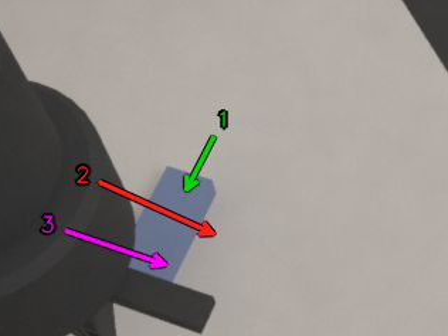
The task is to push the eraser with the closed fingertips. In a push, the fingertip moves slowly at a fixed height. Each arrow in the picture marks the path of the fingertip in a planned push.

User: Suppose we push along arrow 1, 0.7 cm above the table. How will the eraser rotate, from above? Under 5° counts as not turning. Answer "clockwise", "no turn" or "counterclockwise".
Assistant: no turn
